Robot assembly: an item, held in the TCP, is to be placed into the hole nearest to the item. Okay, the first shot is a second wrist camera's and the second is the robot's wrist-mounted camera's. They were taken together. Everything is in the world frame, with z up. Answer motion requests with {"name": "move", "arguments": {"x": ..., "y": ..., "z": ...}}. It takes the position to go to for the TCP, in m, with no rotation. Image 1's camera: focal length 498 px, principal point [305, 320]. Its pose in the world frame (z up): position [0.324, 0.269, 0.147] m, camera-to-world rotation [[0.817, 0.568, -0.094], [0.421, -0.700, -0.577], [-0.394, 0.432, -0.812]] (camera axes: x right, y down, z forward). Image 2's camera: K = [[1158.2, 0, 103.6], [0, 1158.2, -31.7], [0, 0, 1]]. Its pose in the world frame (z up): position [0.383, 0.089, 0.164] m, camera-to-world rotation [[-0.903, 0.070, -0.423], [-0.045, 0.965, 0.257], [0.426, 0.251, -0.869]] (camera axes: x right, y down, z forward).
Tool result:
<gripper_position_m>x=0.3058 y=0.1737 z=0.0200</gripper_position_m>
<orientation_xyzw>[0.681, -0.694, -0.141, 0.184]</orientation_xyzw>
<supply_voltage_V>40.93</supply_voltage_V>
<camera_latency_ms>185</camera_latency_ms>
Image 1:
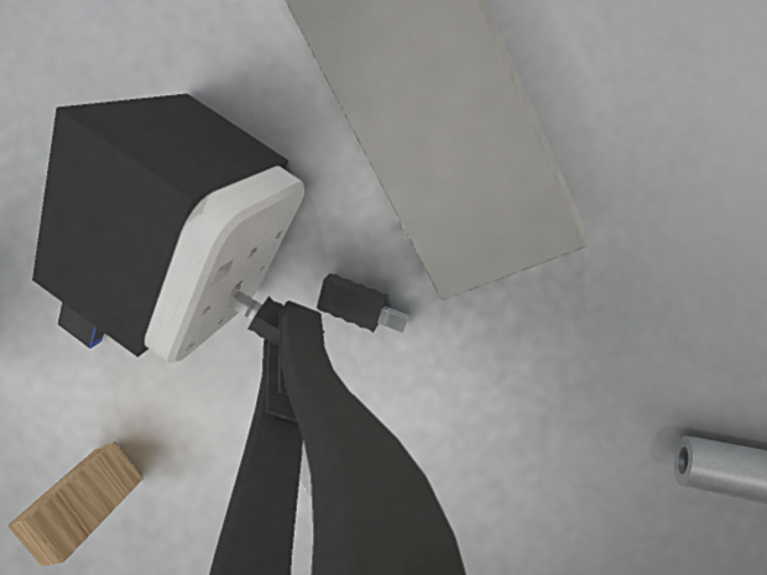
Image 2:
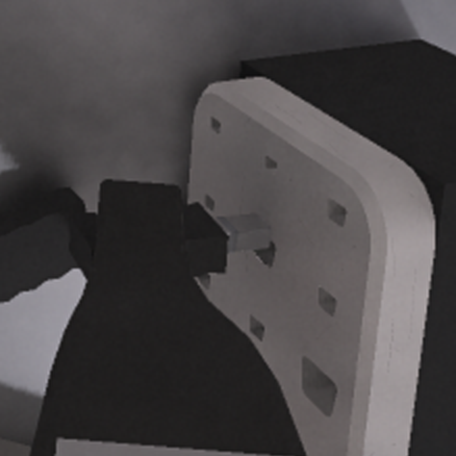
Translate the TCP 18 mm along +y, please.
{"name": "move", "arguments": {"x": 0.3058, "y": 0.1917, "z": 0.0200}}
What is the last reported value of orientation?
[0.681, -0.694, -0.141, 0.184]
